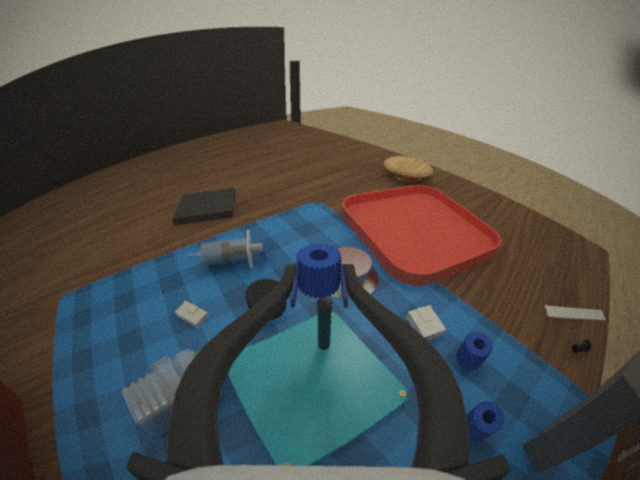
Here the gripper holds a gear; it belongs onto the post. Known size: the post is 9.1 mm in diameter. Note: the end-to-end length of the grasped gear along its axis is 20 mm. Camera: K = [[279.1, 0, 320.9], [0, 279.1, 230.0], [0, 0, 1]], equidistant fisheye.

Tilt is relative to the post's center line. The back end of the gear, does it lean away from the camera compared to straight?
Yes
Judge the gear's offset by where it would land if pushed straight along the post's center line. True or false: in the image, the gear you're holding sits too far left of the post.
True
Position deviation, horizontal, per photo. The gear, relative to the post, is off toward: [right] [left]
Left
